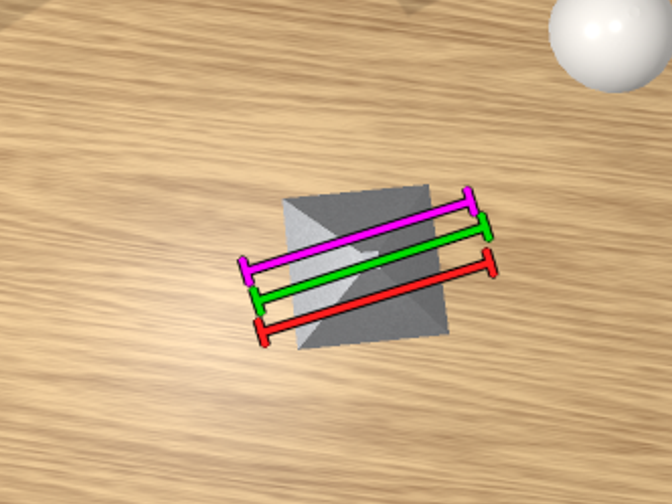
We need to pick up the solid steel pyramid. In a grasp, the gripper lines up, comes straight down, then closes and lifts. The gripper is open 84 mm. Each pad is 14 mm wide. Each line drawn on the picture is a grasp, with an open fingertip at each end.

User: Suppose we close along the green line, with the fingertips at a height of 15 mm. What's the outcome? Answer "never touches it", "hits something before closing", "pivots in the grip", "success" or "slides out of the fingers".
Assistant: slides out of the fingers
